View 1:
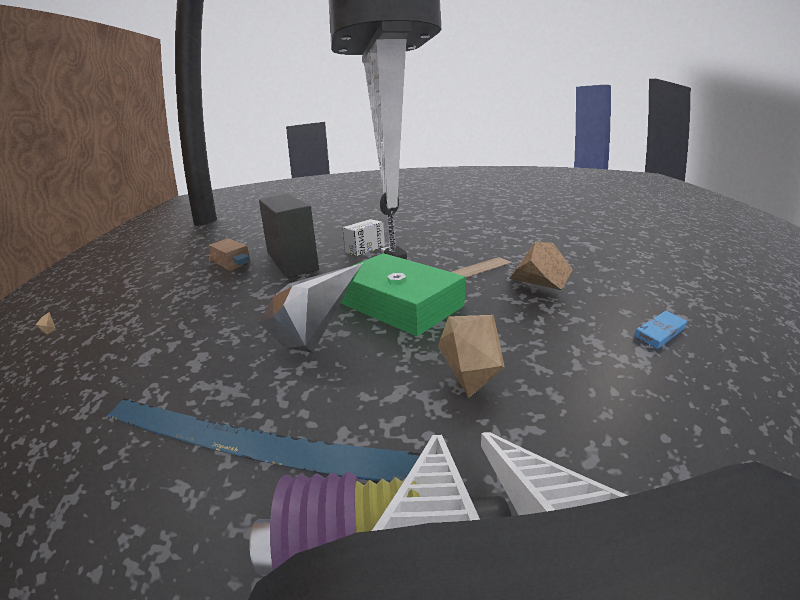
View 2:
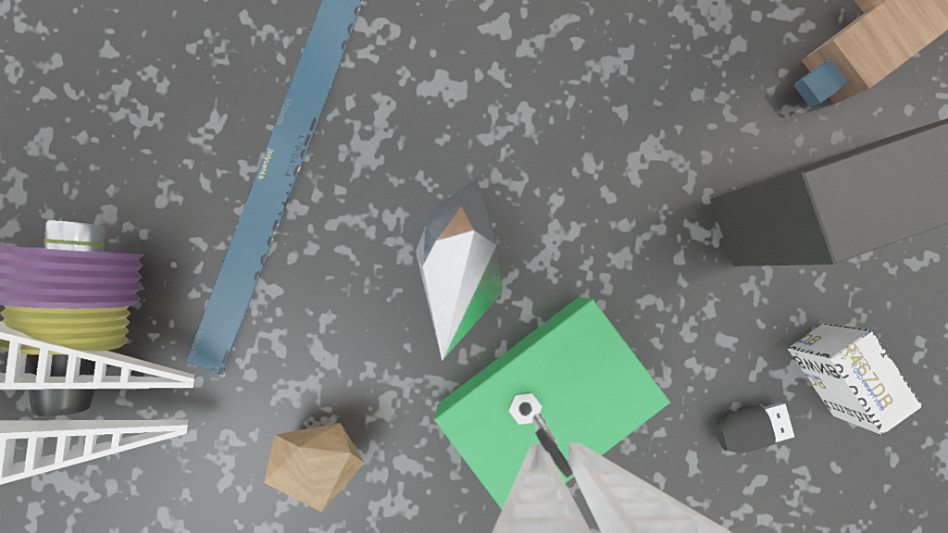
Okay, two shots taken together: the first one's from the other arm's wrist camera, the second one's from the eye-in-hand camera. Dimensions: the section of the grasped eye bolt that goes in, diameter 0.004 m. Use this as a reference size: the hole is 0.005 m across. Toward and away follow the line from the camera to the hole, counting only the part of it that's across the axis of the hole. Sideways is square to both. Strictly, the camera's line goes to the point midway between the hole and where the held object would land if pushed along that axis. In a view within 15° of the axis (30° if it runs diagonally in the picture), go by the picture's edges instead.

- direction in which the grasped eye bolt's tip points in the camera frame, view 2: [-0.02, 0.01, 1.00]
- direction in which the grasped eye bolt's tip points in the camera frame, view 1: [0.05, 0.89, 0.45]
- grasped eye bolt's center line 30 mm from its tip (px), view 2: x=554, y=452
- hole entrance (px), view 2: x=525, y=408

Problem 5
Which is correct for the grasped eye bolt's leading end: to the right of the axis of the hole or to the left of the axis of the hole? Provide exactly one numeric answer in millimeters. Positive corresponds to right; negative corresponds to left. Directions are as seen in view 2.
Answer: 2.4

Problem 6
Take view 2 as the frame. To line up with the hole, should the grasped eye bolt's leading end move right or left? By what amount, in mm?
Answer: left, 2.4 mm
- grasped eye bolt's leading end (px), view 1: x=392, y=250
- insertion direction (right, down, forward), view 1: [0.05, 0.89, 0.45]
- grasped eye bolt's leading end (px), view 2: x=537, y=419
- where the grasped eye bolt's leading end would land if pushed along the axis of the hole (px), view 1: x=394, y=275

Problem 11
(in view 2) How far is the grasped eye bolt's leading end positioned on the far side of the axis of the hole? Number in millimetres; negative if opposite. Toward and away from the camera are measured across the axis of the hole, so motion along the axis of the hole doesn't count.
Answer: -0.3
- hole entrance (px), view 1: x=396, y=276
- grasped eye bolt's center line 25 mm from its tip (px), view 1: x=390, y=211
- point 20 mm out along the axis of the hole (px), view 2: x=533, y=426
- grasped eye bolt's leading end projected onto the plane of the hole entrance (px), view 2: x=531, y=405
